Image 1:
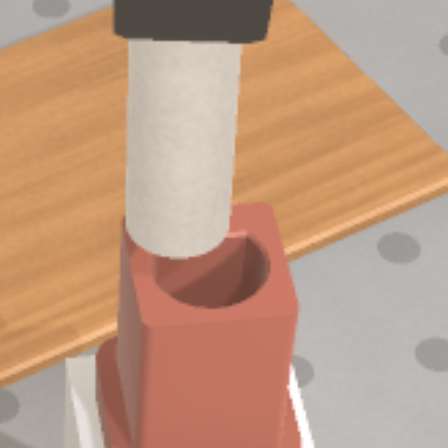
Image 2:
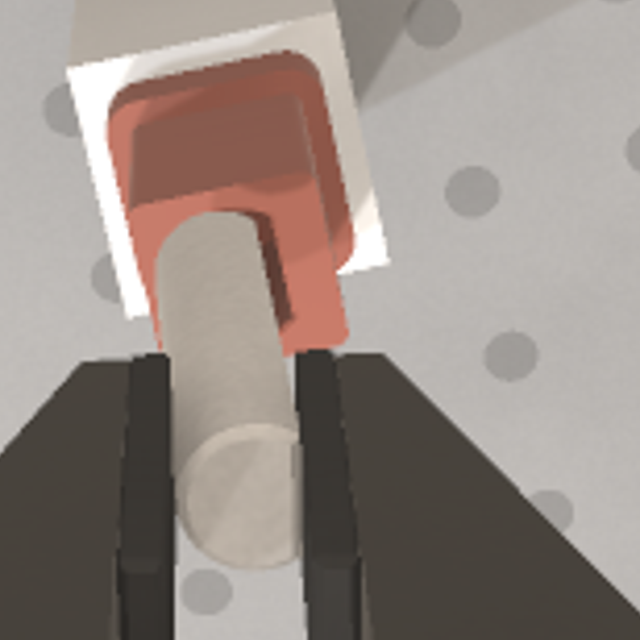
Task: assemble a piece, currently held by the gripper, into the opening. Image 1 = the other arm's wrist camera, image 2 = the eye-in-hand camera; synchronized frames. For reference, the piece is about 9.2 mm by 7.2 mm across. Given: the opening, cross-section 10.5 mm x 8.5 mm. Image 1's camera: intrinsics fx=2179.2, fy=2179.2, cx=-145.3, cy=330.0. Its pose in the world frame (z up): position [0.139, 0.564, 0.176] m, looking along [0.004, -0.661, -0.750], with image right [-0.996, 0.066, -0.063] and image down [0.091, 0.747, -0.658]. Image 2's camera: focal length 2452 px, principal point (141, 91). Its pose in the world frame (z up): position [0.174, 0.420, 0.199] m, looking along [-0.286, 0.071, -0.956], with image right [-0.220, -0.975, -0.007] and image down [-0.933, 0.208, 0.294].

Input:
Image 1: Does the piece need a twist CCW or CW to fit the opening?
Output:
It needs an 11° twist CCW.
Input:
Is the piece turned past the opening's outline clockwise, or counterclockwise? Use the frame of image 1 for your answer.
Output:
clockwise
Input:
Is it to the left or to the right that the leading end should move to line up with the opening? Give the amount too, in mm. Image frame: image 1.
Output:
Right, 3 mm
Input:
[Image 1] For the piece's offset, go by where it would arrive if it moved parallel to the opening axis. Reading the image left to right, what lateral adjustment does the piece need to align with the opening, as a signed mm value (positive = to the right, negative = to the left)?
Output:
+3 mm
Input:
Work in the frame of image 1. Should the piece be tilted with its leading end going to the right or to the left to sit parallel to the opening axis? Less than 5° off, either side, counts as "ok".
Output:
ok
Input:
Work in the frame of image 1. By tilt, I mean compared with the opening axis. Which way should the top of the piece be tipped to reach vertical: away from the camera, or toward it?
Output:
toward
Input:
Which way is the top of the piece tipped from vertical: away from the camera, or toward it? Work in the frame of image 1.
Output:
away
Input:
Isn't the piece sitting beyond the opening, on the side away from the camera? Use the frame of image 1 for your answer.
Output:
No
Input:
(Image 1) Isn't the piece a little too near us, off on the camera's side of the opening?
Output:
Yes
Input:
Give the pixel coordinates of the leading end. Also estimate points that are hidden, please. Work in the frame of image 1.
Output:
(177, 226)
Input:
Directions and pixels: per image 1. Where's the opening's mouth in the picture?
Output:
(208, 263)
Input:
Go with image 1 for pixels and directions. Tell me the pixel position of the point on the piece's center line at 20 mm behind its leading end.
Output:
(184, 52)
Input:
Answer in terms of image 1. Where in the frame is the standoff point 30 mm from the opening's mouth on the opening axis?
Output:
(230, 11)
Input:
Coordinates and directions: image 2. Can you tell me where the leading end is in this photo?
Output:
(218, 268)
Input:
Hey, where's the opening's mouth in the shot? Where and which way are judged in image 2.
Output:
(239, 276)
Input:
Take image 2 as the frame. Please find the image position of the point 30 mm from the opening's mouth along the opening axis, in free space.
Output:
(254, 451)
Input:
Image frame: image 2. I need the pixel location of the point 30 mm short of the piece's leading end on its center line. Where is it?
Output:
(247, 442)
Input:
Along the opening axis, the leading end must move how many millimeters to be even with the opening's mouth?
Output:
6 mm
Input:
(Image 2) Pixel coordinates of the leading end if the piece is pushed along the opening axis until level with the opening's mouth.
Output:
(216, 238)
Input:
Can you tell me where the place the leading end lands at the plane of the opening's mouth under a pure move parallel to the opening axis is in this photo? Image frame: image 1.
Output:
(173, 274)
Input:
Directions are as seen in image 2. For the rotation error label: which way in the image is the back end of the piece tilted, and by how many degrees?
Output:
Right, 2°
